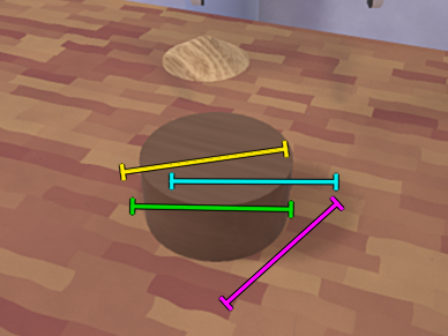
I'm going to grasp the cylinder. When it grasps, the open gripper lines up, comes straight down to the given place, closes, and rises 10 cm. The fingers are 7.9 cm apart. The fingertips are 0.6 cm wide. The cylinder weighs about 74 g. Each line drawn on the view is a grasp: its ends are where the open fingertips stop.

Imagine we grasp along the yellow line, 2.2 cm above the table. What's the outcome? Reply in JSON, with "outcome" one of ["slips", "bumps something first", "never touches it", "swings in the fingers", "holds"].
{"outcome": "holds"}
